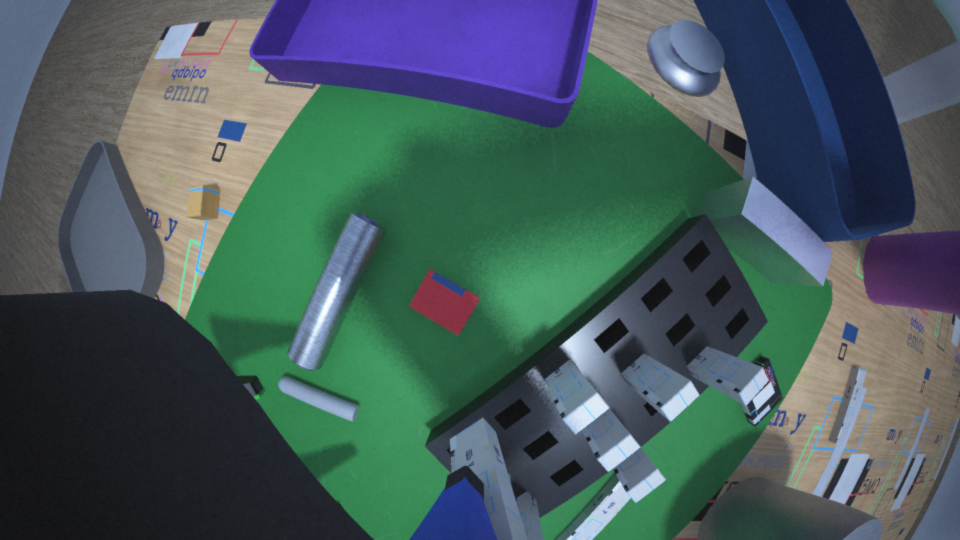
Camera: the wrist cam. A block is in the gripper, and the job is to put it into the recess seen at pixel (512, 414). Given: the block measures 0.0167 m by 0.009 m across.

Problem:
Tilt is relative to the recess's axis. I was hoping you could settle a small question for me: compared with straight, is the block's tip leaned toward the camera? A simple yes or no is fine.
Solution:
Yes
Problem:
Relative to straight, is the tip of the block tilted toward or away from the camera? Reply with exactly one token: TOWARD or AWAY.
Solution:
TOWARD
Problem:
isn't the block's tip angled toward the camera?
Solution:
yes
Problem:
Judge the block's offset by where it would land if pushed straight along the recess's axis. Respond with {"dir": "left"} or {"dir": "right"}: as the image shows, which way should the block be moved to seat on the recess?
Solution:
{"dir": "right"}
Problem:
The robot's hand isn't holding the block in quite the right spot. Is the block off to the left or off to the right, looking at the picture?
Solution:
It's off to the left.
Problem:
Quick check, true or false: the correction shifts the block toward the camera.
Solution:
False
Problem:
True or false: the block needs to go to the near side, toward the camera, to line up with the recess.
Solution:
False
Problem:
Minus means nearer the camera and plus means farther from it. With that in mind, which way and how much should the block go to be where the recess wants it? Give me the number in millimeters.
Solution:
+8 mm
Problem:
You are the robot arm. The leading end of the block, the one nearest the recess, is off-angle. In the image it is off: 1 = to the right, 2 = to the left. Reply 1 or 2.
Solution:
2
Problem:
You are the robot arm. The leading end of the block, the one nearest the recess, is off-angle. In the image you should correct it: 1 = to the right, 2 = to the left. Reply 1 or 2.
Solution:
1
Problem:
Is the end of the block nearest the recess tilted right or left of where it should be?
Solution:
left
